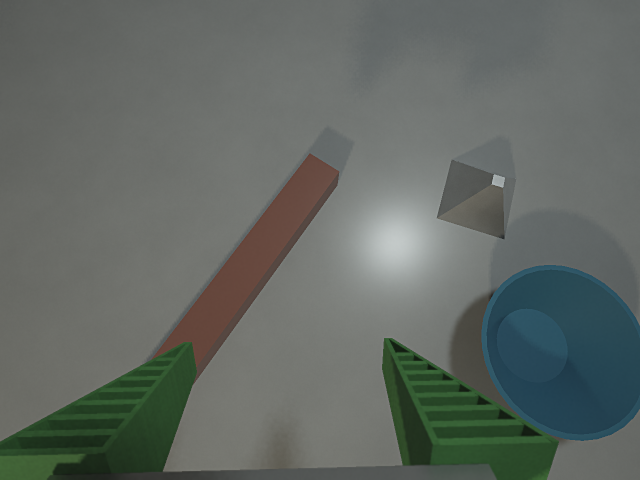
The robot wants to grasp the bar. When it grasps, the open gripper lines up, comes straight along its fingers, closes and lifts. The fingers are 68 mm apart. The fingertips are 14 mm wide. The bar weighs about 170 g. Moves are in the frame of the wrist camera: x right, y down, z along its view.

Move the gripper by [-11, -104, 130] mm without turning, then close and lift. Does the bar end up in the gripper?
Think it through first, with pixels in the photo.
Open fingertips: [245, 157] and [336, 156]
Their height above the table: 42 mm
Way in: clear.
Between the pads: nothing. They close 13 mm short of it.
Answer: No

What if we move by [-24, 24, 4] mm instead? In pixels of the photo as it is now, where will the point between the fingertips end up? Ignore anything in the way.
[225, 417]

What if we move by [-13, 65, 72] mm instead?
[278, 424]
